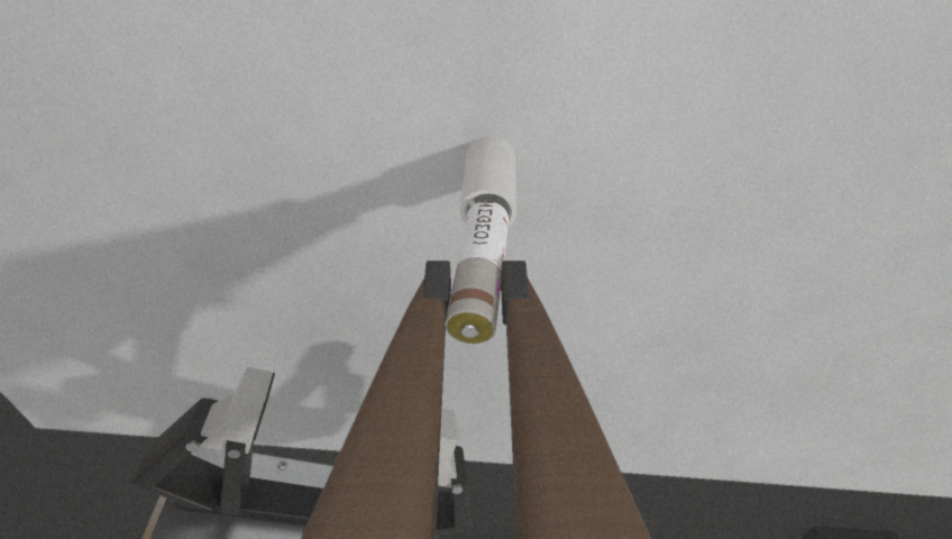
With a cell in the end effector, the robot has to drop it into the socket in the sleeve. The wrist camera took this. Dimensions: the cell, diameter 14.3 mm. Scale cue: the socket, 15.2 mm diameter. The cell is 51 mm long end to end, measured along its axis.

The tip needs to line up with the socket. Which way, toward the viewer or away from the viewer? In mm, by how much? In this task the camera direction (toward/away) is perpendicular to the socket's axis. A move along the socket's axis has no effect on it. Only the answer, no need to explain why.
away, 1 mm

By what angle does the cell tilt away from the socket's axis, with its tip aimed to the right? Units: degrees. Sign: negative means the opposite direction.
4

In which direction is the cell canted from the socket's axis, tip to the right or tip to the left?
right
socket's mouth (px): [488, 212]
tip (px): [487, 217]
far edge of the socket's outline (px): [487, 229]
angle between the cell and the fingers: 7 deg
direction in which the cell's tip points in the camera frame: [0.11, -0.69, 0.72]
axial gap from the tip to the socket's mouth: 4 mm
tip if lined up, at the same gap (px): [487, 219]
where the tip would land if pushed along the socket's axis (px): [488, 210]
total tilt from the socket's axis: 4 deg
